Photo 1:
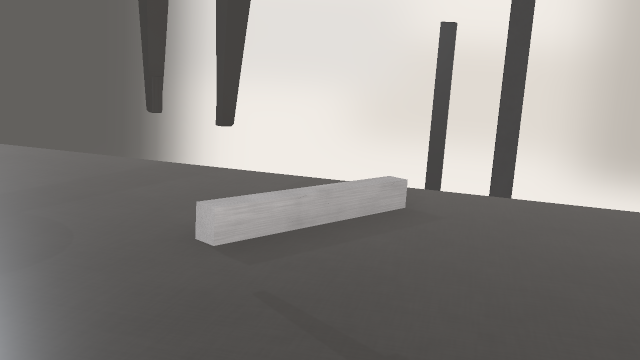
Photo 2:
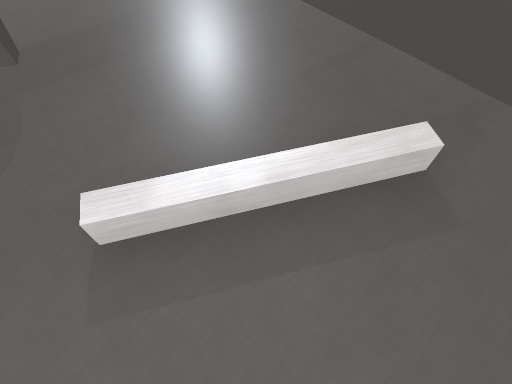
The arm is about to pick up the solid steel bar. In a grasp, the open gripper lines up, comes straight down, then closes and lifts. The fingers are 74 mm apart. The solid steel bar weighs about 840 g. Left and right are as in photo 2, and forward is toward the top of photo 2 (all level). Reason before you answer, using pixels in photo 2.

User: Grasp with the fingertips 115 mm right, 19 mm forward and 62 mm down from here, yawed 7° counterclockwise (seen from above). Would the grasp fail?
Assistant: Open fingertips: [253, 131] and [298, 230]
Their height above the table: 18 mm
Way in: clear.
The fingers overlap it by 7 mm from their tips.
Width at the pads: 20 mm
Once gripped, the pads press on it head-on.
Weight: about 840 g
Center of mass: [270, 180], 1 mm horizontally from the middle of where it's gripped
The pads can hold that.
Answer: No.
